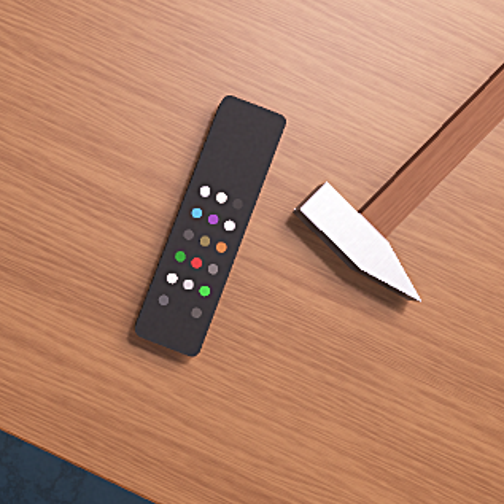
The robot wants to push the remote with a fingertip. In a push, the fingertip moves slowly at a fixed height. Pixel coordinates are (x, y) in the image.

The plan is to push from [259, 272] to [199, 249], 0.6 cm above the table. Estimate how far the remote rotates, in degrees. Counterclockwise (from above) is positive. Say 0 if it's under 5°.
-20
